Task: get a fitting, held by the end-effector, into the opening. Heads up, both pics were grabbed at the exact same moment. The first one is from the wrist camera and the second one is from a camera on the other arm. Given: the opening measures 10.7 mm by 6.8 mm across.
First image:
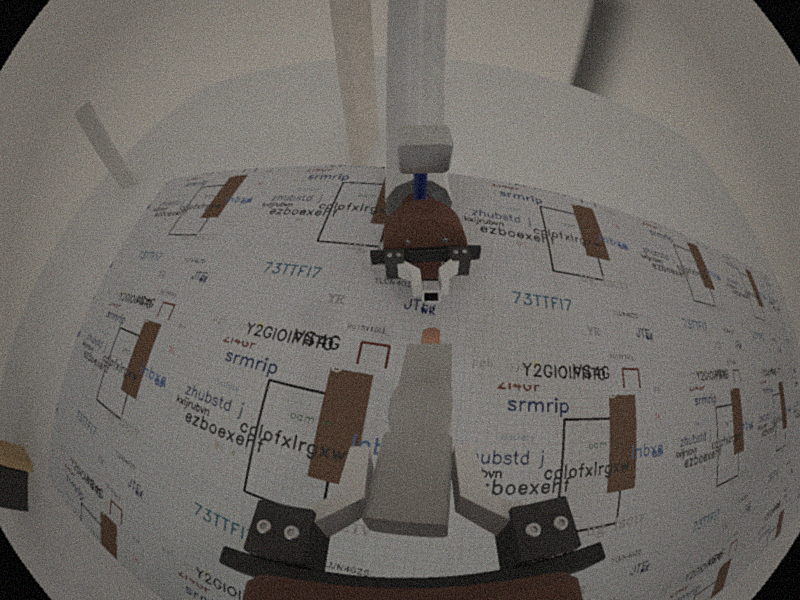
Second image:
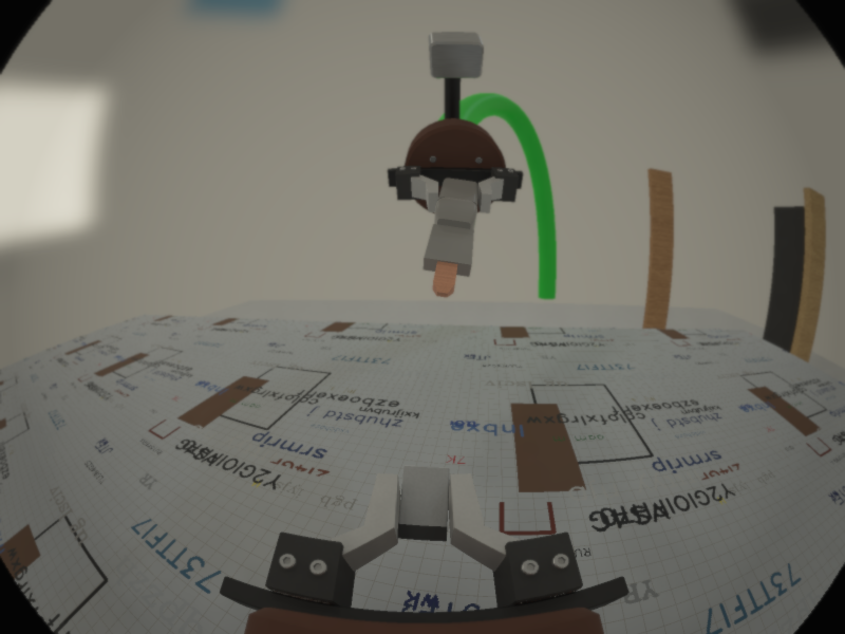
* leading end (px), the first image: [432, 329]
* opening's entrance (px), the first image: [431, 296]
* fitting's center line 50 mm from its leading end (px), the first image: [424, 393]
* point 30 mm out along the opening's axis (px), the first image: [432, 315]
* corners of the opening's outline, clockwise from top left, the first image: [424, 293], [438, 293], [437, 300], [424, 300]
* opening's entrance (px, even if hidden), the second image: [427, 469]
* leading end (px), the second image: [442, 294]
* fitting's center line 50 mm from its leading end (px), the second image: [453, 232]
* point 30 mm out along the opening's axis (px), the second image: [431, 392]
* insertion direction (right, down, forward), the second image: [-0.07, 0.74, -0.67]
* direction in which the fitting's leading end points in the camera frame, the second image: [-0.16, 0.73, -0.66]
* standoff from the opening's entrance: 68.7 mm
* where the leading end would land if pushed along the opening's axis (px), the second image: [434, 460]
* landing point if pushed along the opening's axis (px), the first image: [428, 281]
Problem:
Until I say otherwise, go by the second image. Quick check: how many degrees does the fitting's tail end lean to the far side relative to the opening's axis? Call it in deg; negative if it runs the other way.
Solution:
0.1
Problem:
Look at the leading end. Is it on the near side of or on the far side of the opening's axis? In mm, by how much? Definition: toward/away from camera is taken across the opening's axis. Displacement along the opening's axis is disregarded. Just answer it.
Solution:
near side, 13.8 mm
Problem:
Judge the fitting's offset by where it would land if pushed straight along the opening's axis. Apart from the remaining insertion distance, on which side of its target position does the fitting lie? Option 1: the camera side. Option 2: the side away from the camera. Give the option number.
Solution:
1
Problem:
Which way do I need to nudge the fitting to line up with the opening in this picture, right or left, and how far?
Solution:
Left, 2.2 mm
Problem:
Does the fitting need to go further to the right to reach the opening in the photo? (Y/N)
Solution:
N
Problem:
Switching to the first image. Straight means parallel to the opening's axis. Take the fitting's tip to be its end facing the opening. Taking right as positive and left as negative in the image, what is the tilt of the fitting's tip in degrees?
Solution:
5.6°
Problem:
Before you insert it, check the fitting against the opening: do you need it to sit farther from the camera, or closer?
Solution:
Farther
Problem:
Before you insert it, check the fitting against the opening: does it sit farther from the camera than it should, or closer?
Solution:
Closer
